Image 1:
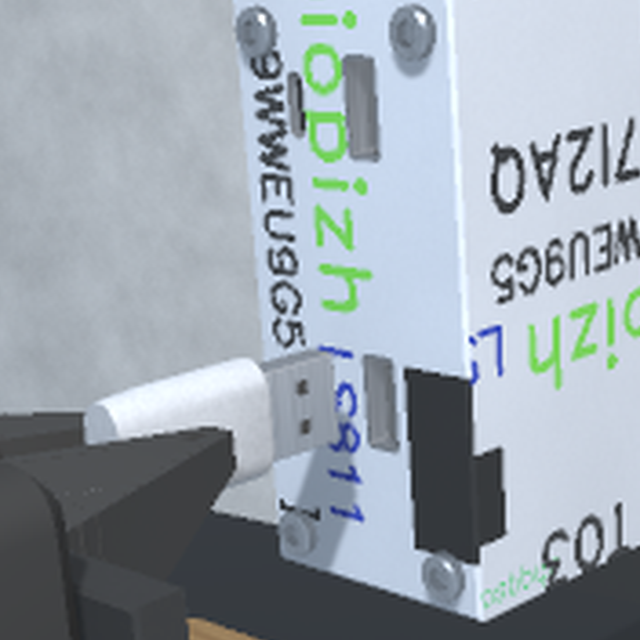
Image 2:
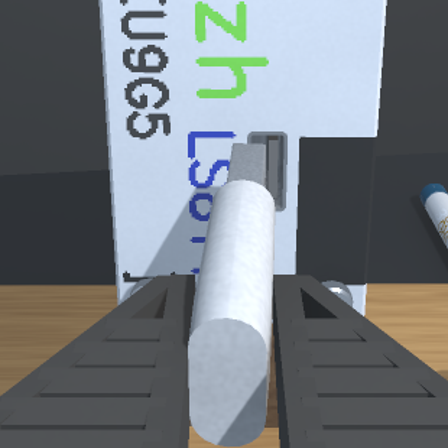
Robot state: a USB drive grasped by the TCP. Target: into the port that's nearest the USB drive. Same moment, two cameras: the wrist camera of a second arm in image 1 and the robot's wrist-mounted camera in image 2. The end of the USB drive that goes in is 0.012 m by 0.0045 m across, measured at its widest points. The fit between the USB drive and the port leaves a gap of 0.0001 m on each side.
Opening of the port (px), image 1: (381, 403)
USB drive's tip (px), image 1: (325, 394)
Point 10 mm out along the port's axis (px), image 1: (327, 422)
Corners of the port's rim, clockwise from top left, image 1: (365, 356), (391, 361), (396, 450), (371, 444)
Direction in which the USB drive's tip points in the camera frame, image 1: [0.77, -0.25, 0.58]
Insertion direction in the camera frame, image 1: [0.74, -0.26, 0.62]
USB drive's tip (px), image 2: (249, 182)
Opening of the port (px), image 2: (267, 172)
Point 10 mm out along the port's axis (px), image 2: (268, 211)
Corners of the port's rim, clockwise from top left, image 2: (251, 134), (284, 135), (282, 208), (250, 208)
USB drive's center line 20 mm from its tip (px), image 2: (238, 277)
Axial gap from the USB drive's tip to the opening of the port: 7 mm
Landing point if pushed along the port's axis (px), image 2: (249, 155)
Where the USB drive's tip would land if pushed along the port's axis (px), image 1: (365, 380)
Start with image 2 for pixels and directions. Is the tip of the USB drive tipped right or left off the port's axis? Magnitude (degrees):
3° right
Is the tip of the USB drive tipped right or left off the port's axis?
Right
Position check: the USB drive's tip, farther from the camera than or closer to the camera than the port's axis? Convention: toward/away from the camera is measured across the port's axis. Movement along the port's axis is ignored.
Closer
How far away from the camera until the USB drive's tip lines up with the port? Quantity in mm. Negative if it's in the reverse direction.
3
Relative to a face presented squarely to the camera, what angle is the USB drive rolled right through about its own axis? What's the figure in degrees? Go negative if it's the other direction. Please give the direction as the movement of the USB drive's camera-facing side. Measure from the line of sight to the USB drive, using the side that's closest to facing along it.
-5
